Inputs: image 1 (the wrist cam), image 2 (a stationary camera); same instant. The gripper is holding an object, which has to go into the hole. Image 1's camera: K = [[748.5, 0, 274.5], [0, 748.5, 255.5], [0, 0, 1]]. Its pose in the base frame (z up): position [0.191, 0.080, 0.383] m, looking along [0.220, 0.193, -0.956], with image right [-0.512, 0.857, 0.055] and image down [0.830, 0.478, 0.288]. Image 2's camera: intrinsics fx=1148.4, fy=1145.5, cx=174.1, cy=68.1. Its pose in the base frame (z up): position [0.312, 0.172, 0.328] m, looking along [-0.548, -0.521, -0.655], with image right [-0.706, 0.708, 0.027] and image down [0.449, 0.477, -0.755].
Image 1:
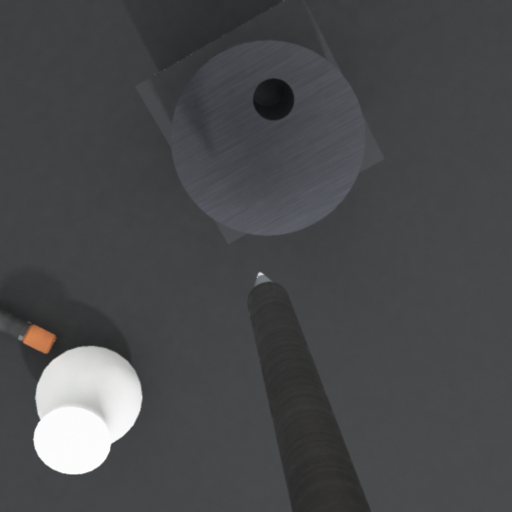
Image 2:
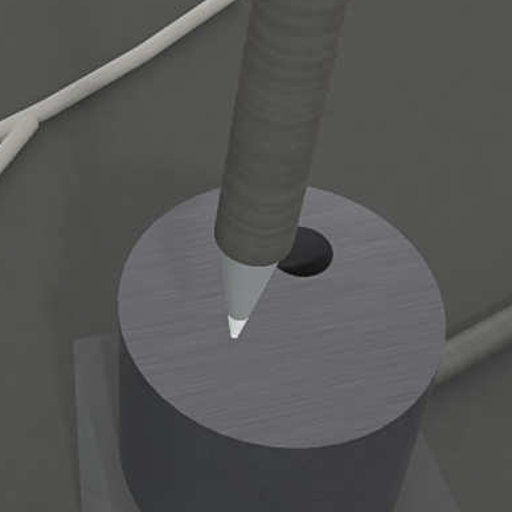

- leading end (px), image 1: [260, 274]
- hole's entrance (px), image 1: [273, 99]
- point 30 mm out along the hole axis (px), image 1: [280, 110]
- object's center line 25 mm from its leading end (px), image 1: [270, 308]
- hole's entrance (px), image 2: [300, 251]
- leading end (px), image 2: [234, 334]
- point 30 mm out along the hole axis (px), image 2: [319, 127]
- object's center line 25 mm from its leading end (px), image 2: [258, 209]
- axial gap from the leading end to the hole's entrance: 29 mm
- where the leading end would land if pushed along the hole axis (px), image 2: [222, 450]
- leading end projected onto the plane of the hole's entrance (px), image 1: [256, 243]

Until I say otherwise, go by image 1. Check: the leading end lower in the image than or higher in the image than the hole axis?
lower

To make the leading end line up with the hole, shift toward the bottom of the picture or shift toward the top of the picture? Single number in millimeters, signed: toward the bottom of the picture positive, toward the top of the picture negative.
-41

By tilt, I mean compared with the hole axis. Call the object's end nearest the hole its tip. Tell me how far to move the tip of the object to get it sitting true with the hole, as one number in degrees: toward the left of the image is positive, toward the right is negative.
-3°

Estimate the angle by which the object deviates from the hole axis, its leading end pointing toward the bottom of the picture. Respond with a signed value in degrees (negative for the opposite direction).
0

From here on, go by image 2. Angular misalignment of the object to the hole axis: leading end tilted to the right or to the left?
left

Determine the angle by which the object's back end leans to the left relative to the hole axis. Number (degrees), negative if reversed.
-3
